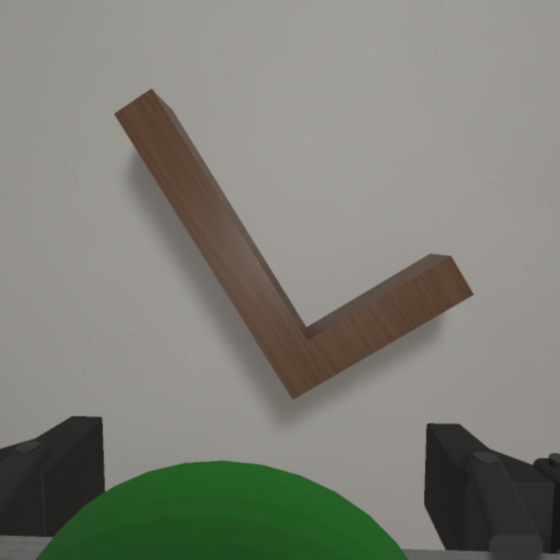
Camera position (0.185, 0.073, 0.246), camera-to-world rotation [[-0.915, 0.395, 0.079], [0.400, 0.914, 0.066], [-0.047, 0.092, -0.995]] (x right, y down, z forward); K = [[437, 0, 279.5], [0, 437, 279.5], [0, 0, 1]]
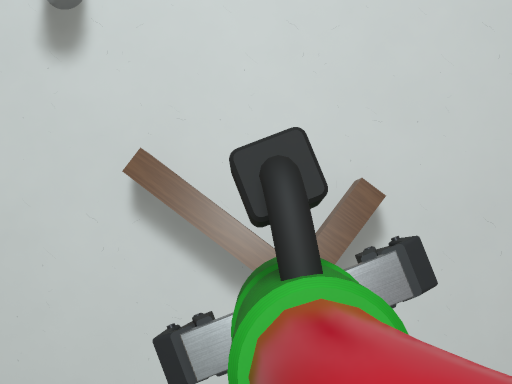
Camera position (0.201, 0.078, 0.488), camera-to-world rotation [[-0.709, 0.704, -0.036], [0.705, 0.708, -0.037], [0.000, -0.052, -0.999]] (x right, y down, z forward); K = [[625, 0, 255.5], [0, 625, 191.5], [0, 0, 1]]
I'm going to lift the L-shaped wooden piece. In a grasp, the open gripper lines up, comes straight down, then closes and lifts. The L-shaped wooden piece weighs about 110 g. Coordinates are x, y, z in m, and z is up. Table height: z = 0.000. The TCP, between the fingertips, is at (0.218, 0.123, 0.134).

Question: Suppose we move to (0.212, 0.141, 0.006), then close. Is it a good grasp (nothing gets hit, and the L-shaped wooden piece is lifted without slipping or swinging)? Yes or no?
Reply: No

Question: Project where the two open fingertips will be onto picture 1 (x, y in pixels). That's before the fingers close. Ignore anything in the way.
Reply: (227, 369) and (380, 372)

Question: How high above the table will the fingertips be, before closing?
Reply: 0.006 m

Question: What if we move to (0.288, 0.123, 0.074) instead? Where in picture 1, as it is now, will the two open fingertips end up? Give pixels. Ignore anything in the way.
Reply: (21, 446) and (223, 451)

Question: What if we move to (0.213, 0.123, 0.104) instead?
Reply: (156, 407) and (412, 412)

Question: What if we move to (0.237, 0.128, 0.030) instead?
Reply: (166, 379) and (334, 381)

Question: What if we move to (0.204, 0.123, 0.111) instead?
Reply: (172, 406) and (443, 411)

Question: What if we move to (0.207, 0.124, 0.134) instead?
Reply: (139, 445) and (463, 452)

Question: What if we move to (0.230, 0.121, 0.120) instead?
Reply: (86, 443) and (370, 449)

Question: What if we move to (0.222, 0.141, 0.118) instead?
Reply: (139, 486) and (417, 494)
